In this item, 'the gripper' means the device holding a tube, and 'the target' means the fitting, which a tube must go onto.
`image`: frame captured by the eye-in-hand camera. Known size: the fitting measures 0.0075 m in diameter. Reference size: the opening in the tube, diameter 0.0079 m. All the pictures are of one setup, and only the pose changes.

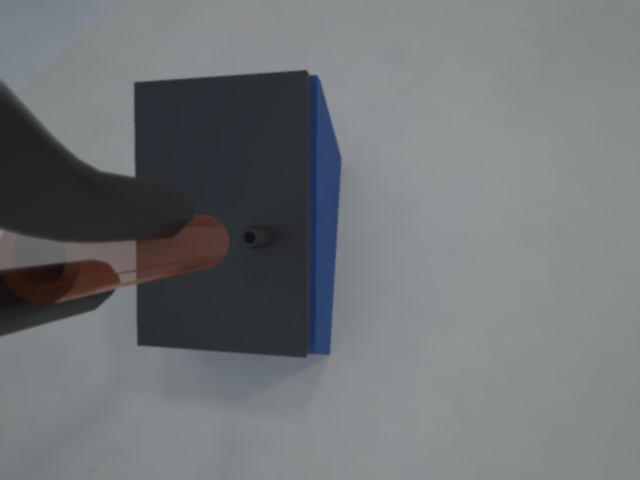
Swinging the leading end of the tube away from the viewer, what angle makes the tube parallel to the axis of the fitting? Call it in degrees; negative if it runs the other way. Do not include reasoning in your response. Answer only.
0
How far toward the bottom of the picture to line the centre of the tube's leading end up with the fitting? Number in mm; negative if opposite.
0
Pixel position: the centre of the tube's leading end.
[205, 241]
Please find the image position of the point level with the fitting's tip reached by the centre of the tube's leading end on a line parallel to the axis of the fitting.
[249, 237]
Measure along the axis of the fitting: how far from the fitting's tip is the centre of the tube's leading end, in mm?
28 mm

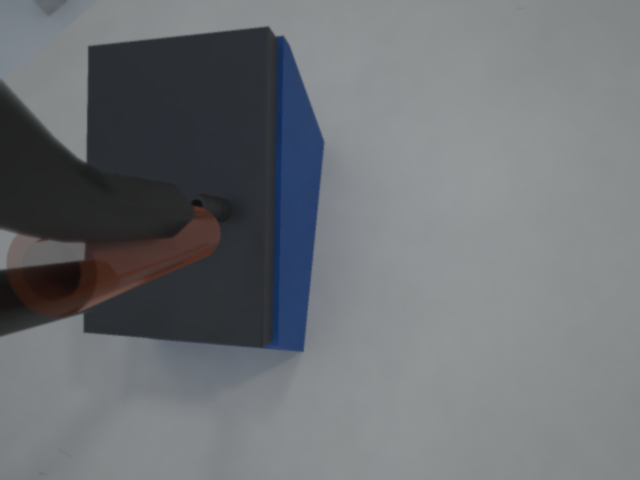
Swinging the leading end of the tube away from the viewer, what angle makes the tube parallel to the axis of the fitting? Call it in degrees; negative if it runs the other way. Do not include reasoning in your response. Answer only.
-8
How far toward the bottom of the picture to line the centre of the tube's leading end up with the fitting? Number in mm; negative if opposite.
-7
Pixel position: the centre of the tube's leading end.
[195, 232]
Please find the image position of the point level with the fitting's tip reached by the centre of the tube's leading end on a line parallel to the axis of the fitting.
[220, 233]
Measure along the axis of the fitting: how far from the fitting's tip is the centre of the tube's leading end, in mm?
12 mm

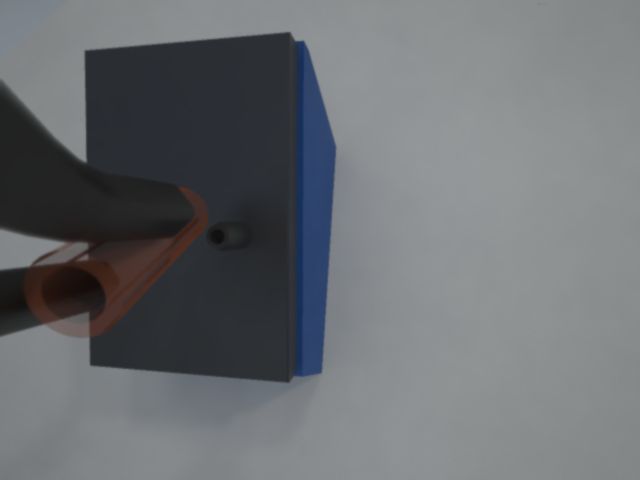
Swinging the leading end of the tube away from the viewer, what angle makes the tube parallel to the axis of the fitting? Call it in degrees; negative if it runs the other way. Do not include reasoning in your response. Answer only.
-12
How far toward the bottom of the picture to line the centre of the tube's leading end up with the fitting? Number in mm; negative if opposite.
6
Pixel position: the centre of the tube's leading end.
[181, 213]
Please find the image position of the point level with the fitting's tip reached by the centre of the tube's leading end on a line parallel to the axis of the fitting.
[194, 213]
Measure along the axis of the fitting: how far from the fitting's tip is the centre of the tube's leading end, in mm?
6 mm

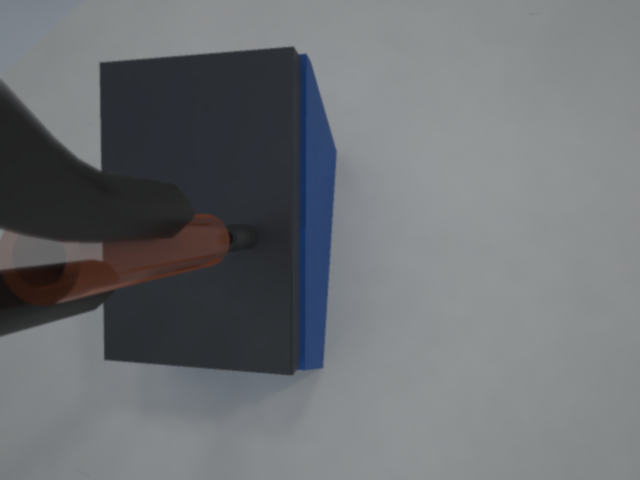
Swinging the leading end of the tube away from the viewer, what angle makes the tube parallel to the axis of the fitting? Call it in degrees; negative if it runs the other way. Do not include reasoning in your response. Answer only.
0
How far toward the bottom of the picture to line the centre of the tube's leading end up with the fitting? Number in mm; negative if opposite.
0
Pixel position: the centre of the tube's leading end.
[205, 240]
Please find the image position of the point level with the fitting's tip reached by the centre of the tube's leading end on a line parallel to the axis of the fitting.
[226, 238]
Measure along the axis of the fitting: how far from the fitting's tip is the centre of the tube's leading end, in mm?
11 mm

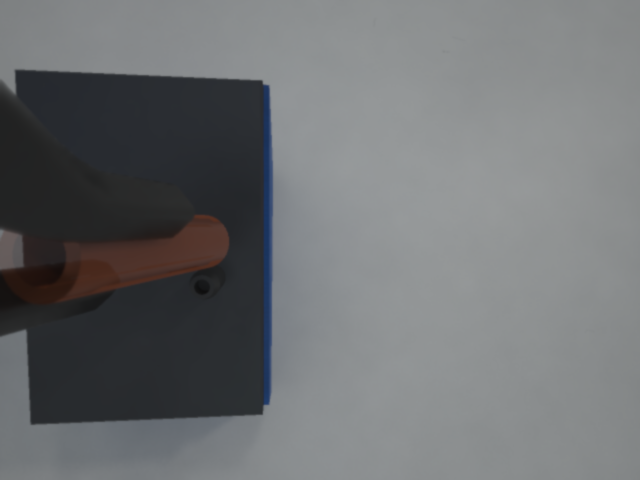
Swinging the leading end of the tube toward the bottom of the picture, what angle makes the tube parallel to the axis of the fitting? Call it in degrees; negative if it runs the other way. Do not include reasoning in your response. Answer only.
-2
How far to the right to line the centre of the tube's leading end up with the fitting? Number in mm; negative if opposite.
-2
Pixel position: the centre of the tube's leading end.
[205, 241]
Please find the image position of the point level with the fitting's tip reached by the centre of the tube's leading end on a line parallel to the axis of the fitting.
[208, 240]
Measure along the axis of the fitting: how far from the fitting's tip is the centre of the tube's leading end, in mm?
4 mm

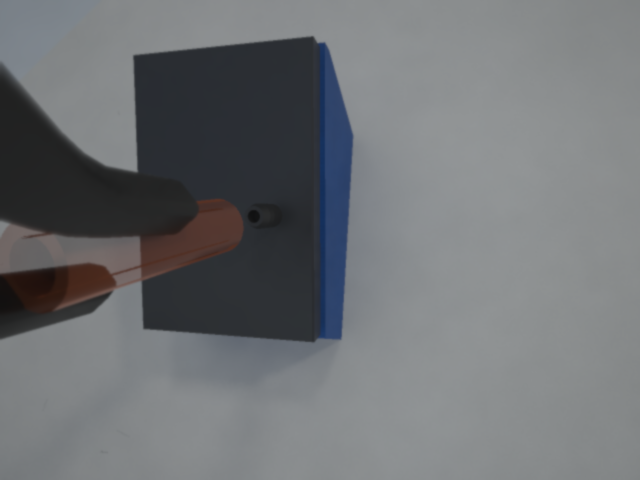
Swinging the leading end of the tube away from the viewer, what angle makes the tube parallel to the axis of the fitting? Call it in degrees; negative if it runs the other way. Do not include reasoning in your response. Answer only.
5
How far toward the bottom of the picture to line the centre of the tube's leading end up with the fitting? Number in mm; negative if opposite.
-2
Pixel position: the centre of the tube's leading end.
[220, 225]
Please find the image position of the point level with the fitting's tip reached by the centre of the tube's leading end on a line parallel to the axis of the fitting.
[258, 222]
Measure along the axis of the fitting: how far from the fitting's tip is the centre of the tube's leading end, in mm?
23 mm

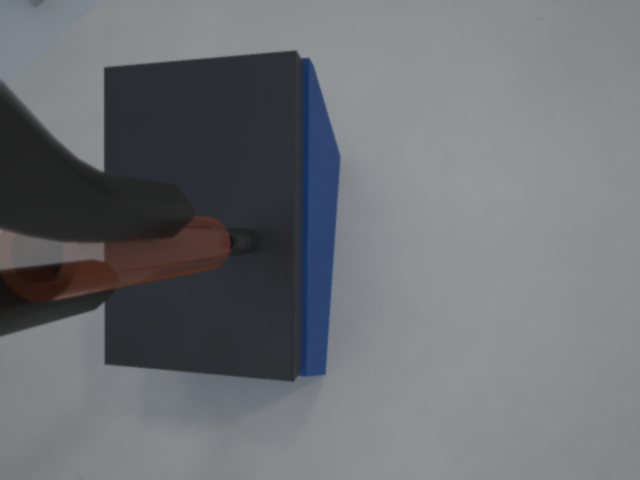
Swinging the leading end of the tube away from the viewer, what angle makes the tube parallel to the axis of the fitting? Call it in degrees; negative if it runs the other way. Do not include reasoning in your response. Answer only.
0
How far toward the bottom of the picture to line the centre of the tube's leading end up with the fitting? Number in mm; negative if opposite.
0
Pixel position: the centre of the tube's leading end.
[206, 243]
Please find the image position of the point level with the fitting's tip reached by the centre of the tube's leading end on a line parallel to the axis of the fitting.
[226, 242]
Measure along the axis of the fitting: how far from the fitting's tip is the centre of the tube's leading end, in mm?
10 mm

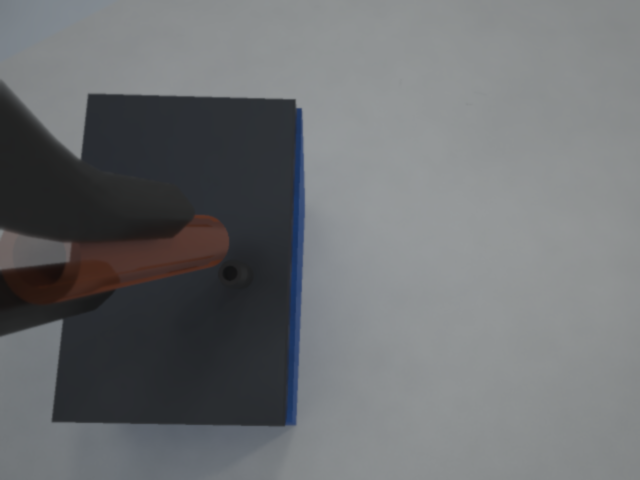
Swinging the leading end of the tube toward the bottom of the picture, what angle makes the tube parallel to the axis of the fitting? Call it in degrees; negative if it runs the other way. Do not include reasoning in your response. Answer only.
10
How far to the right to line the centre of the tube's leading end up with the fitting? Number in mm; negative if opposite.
4
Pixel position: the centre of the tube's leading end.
[205, 241]
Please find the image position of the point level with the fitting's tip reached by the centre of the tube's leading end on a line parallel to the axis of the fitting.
[213, 245]
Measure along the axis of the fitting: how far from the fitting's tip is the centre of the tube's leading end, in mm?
Hard to tell from nearly end-on: about 1 to 12 mm. A side view would help.
